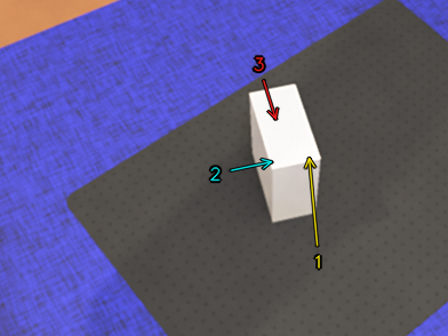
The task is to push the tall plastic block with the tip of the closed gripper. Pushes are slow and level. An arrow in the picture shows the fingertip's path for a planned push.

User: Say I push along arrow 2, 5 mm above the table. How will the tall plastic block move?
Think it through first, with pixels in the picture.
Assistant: The push goes from (231, 170) to (271, 161).
In the picture, it goes mostly right.
The center of mass is at (283, 155). Projected to the push's height, it's at (283, 178).
The push's line passes above the center of mass.
Pushing right, above the center of mass, turns it clockwise.
Answer: It slides, and turns clockwise by about 20° (seen from above).
